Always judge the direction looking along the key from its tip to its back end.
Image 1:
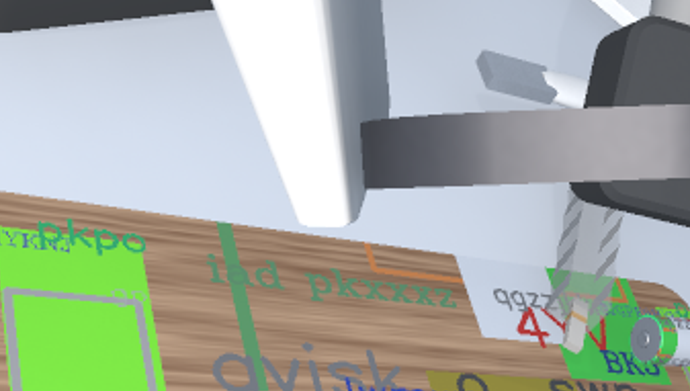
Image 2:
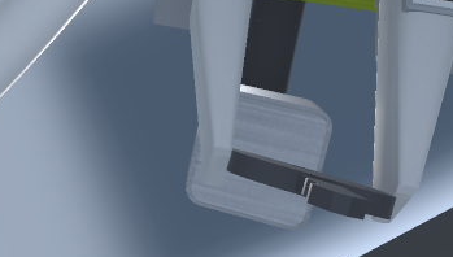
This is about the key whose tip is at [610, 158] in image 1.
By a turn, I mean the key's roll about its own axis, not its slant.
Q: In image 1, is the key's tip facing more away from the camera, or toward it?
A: away
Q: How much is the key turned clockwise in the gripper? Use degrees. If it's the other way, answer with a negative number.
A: 4
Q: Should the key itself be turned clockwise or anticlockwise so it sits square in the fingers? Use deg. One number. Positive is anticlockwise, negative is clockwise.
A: 4
